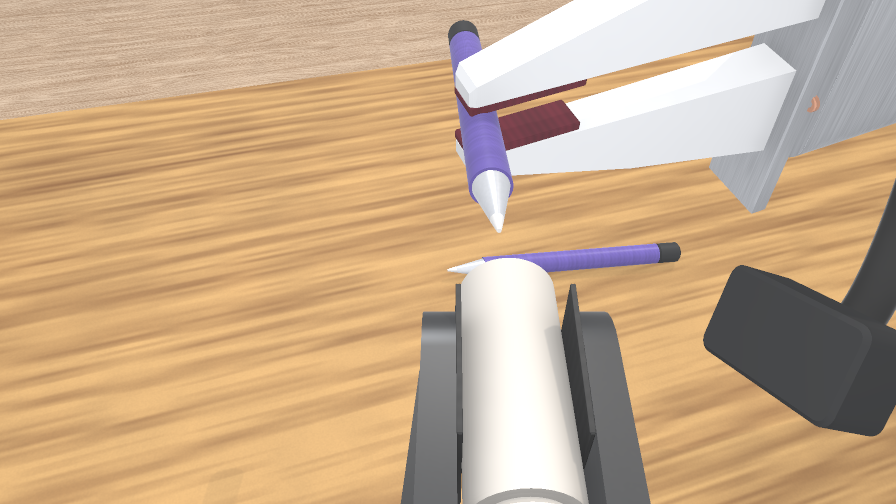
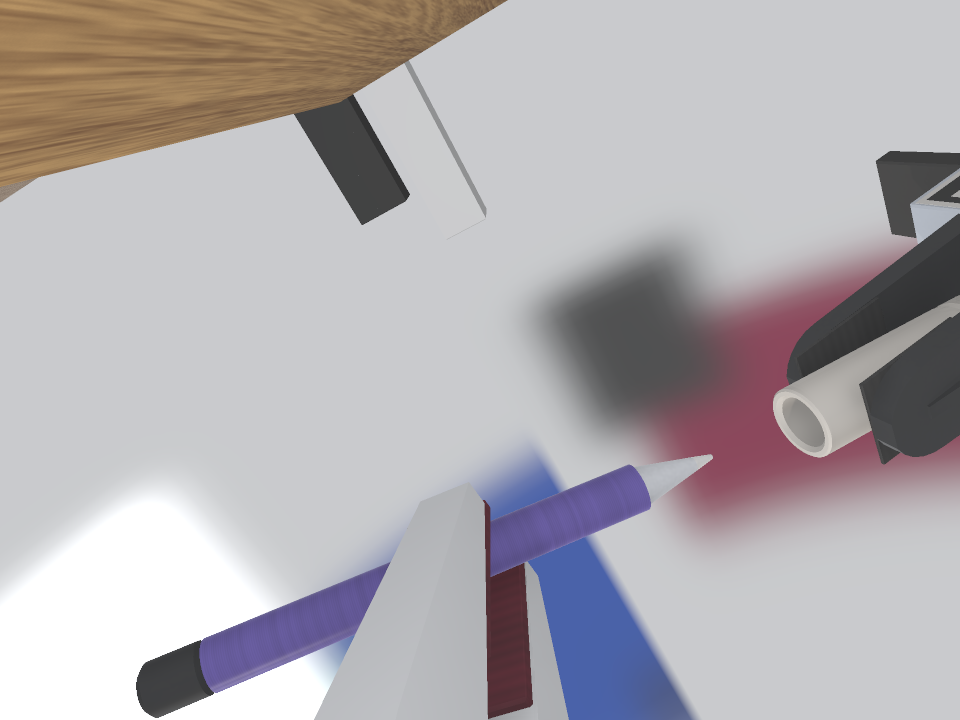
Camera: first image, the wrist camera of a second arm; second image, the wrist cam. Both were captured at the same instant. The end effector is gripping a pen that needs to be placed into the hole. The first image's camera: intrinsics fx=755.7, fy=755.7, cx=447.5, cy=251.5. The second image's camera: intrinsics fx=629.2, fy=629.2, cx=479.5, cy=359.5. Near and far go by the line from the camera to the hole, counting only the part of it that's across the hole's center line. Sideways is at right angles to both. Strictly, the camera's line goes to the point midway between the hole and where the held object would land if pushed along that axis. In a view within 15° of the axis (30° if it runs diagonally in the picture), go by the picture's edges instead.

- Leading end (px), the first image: (499, 230)
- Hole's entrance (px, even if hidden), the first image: (506, 292)
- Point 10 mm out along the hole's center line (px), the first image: (502, 251)
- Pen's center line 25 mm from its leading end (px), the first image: (486, 164)
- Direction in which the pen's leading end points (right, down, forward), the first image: [0.05, 0.57, -0.82]
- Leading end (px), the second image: (711, 456)
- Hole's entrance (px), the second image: (799, 424)
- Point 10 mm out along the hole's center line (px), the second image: (757, 446)
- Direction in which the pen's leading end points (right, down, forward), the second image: [0.93, -0.34, 0.16]
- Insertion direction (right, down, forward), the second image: [0.89, -0.42, 0.16]
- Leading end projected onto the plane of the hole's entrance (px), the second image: (797, 409)
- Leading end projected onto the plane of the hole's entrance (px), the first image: (505, 308)
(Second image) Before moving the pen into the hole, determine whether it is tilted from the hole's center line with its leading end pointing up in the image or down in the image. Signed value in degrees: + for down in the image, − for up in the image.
5
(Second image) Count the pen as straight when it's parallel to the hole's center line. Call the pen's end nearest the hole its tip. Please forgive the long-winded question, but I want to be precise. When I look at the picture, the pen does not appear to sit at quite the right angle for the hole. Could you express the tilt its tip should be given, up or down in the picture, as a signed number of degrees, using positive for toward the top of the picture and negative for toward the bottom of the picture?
+5°
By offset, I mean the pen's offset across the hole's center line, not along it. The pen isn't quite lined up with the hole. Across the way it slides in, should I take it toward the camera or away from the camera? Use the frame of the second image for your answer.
away
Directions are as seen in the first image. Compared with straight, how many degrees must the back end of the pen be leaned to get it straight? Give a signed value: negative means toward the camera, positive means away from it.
-4°
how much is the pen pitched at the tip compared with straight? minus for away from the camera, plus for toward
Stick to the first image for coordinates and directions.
+4°
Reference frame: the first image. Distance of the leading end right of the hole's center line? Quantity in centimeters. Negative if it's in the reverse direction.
-0.03
